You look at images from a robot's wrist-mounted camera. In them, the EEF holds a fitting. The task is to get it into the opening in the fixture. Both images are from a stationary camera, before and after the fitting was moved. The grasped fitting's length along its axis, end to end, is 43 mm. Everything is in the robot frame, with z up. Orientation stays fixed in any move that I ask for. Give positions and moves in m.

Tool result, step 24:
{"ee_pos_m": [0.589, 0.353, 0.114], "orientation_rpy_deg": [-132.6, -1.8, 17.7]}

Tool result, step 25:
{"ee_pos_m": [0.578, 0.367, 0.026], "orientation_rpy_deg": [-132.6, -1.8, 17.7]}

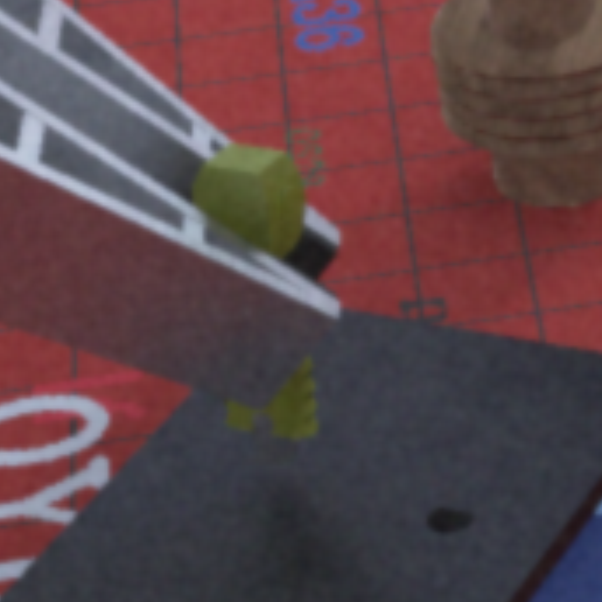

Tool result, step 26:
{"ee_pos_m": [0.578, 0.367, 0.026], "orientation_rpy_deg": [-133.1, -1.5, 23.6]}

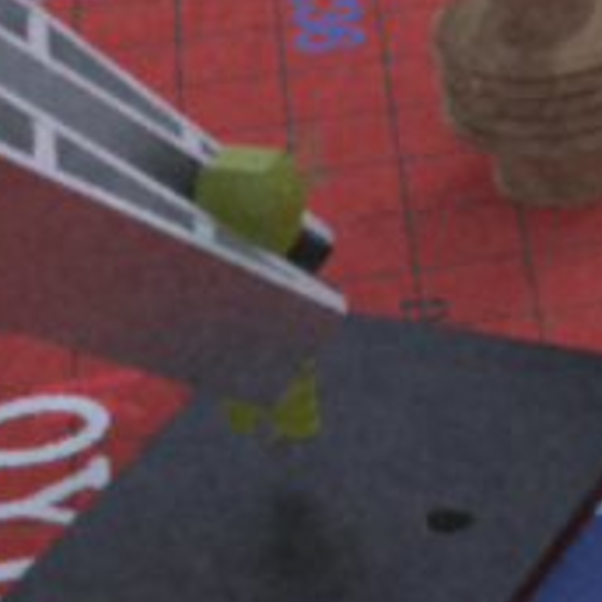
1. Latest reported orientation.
[-133.1, -1.5, 23.6]

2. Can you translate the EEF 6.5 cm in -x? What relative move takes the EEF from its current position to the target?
[-0.065, 0.000, 0.000]
